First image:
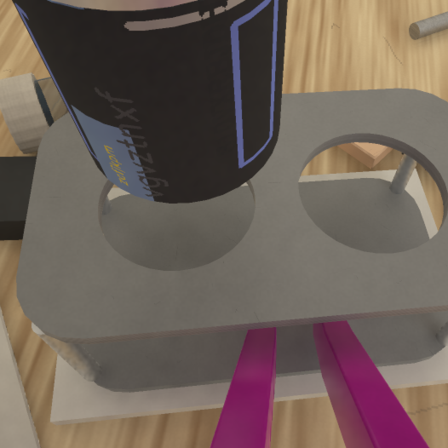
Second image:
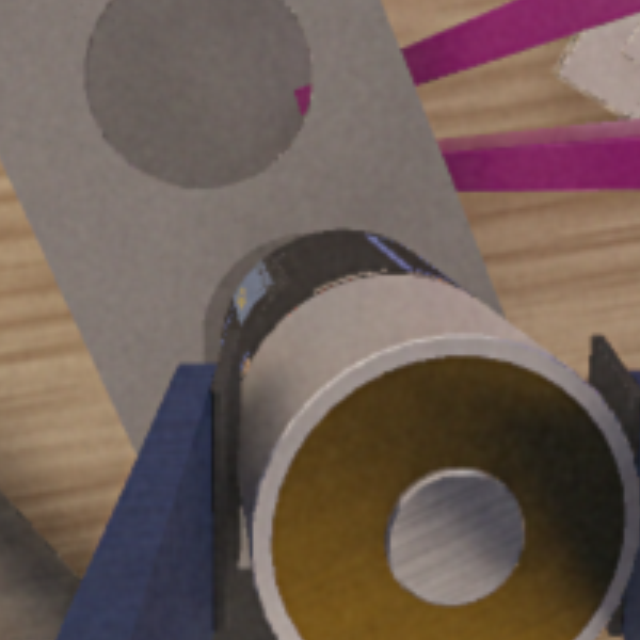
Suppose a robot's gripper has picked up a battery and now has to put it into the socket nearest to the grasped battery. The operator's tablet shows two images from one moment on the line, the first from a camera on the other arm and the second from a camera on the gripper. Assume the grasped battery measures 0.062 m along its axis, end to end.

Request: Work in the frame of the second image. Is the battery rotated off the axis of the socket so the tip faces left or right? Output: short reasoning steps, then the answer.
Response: Tip at [340, 348]
50 mm back along its center line: [422, 483]
If it were straight, that would be at [381, 482]
The difference has a component of 41.4 px right
At about 10.9 px/mm, that's 41.4 / 10.9 = 3.8 mm
Its back end leans asin(3.8 / 50) = 4° that way, so its tip points left
So: left

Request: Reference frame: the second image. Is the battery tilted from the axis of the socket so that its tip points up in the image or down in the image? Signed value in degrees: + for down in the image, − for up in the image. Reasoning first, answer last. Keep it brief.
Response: Tip at [340, 348]
50 mm back along its center line: [422, 483]
If it were straight, that would be at [381, 482]
The difference has a component of 2.9 px down in the image
At about 10.54 px/mm, that's 2.9 / 10.54 = 0.3 mm
Its back end leans asin(0.3 / 50) = 0° that way
So: 0

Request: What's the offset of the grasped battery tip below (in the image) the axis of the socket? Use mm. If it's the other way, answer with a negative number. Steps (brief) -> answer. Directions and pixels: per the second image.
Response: Tip at [340, 348], socket at [311, 340]
Gap along the axis ≈ 28.9 mm
Pushed straight in, it lands at [327, 304]
Its miss has a component of 35.6 px up in the image
Scale that way ≈ 5.99 px/mm
Offset = 35.6 / 5.99 = 5.9 mm
So: -5.9
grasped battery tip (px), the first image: [184, 123]
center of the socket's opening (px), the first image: [177, 201]
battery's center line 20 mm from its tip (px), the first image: [164, 22]
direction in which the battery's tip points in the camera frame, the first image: [-0.01, 0.45, 0.89]
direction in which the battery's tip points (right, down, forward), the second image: [-0.16, -0.13, 0.98]
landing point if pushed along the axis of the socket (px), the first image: [198, 217]
